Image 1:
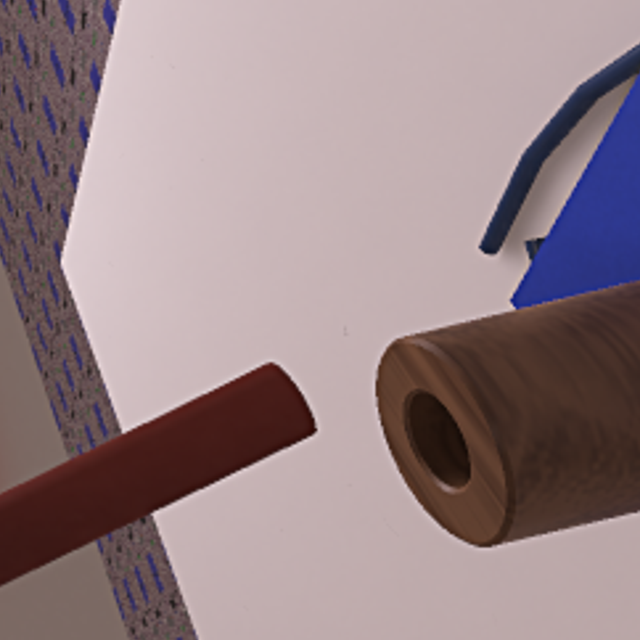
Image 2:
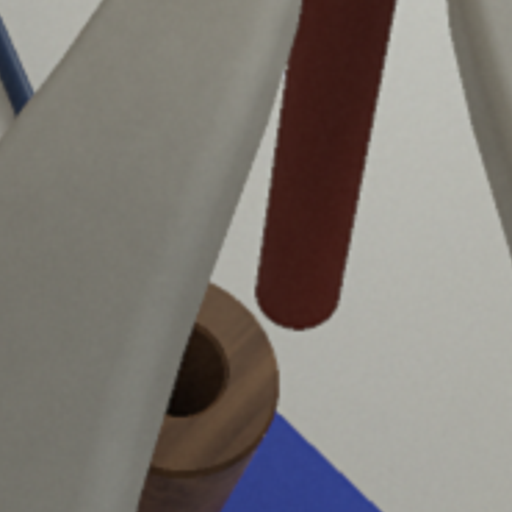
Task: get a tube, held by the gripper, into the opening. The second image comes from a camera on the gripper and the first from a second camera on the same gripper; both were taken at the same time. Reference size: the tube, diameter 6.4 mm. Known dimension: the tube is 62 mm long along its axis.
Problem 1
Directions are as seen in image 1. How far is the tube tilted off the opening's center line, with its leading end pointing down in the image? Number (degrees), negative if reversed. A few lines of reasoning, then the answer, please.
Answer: Leading end at (291, 398)
20 mm back along its center line: (64, 508)
If it were straight, that would be at (45, 456)
The difference has a component of 54.4 px down in the image
At about 13.02 px/mm, that's 54.4 / 13.02 = 4.2 mm
Its back end leans asin(4.2 / 20) = 12° that way, so its leading end points up in the image
=> -12
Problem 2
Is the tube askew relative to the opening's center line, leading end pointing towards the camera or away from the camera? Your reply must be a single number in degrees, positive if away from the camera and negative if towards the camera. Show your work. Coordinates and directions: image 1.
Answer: If it were straight, the tube would be seen about 69° from end-on
It's seen about 74° from end-on
Its back end leans 74 - 69 = 5° away from the camera, so its leading end points towards the camera
=> -5
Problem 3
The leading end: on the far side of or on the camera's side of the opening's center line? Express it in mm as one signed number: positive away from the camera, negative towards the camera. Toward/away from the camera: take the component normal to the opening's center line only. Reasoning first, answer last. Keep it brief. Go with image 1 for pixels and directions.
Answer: Image 1: leading end at (291, 398), opening at (435, 440)
Image 2: leading end at (297, 291), opening at (176, 366)
Let g be the gap along the axis, d the offset away from image 1's camera, and s the offset downward in image 1
s ≈ -5.7 mm
In image 1 it looks 8.3 mm out along the axis: 0.9 g + 0.45 d + 0.01 s = 8.3
In image 2 it looks 5.5 mm across the axis (right is positive): -0.74 d - 0.68 s = 5.5
Solving: g = 10.4 mm, d = -2.2 mm
=> -2.2
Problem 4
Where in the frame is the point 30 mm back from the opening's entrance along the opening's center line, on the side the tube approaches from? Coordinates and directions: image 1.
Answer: (68, 528)
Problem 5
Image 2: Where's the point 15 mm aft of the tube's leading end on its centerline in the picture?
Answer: (319, 159)
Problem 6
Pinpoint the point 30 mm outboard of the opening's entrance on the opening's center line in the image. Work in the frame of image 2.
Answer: (307, 110)
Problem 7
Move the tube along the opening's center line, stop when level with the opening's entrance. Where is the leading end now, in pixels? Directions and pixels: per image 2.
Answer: (253, 371)
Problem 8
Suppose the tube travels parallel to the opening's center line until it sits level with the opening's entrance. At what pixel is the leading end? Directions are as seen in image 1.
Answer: (420, 367)
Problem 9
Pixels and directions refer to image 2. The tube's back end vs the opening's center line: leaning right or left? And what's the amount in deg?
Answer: 12° left
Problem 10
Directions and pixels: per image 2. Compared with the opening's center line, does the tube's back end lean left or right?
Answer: left
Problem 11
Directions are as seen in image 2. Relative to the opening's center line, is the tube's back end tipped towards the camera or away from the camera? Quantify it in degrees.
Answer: 6° towards
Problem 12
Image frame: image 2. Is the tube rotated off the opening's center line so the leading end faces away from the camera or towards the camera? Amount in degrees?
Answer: 6° away
